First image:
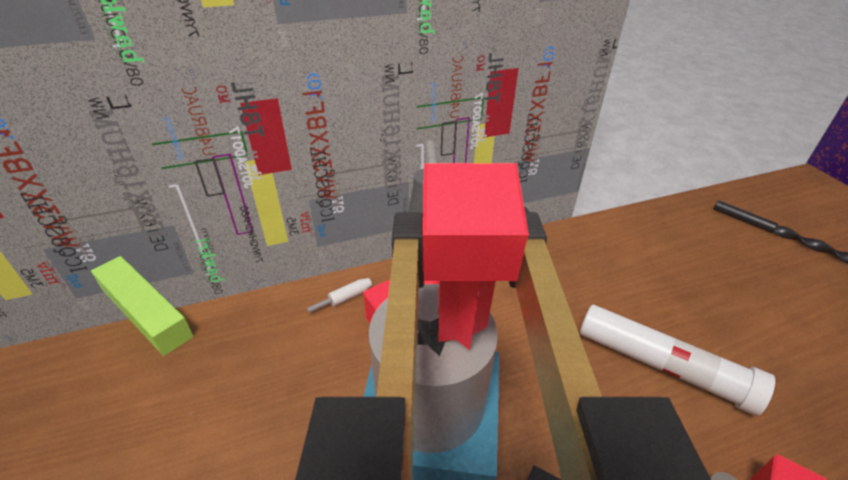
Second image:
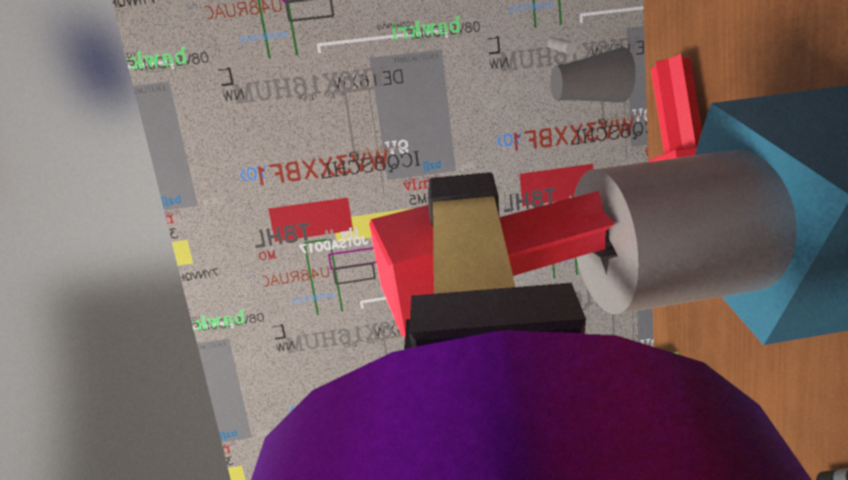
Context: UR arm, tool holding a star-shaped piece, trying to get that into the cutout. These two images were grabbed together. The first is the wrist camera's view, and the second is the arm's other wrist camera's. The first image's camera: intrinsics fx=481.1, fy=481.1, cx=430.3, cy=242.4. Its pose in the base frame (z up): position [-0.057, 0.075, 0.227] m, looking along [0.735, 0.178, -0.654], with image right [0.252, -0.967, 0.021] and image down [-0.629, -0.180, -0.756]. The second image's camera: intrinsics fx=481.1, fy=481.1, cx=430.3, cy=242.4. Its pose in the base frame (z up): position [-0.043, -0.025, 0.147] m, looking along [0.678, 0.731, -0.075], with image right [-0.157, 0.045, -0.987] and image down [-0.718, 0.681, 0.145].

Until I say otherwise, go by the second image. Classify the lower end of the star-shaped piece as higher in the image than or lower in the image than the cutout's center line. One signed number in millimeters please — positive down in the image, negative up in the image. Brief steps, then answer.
Tip at [597, 218], cutout at [602, 244]
Gap along the axis ≈ 2.7 mm
Pushed straight in, it lands at [604, 217]
Its miss has a component of 26.2 px up in the image
Scale that way ≈ 2.89 px/mm
Offset = 26.2 / 2.89 = 9.1 mm
Final answer: -9.1
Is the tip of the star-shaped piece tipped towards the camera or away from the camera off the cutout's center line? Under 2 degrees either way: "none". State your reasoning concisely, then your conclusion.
If it were straight, the star-shaped piece would be seen about 66° from end-on
It's seen about 58° from end-on
Its rear end leans 66 - 58 = 8° towards the camera, so its tip points away from the camera
Final answer: Away
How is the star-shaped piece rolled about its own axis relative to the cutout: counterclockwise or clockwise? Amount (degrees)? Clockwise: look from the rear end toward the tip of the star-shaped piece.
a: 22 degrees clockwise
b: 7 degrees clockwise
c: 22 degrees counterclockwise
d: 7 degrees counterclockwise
d
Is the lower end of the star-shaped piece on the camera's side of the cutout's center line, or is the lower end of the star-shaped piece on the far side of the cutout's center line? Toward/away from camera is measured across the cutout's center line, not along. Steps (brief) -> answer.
The second image: tip at [597, 218], cutout at [602, 244]
The first image: tip at [460, 327], cutout at [433, 333]
Let g be the gap along the axis, d the offset away from the second image's camera, and s the offset downward in the second image
s ≈ -9.1 mm
In the second image it looks 0.4 mm out along the axis: 0.92 g + 0.4 d + 0.01 s = 0.4
In the first image it looks 10.3 mm across the axis (right is positive): -0.59 d - 0.81 s = 10.3
Solving: g = 2.7 mm, d = -5.0 mm
Final answer: Camera's side
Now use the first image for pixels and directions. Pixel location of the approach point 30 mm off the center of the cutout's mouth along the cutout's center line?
[436, 280]
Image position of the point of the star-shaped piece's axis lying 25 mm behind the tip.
[463, 293]
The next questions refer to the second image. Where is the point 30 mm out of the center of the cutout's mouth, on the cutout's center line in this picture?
[519, 256]
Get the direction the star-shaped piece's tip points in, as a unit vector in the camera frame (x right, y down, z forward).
[0.94, -0.25, 0.22]
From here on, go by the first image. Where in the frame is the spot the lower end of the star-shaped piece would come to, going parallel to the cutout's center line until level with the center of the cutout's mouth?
[459, 332]
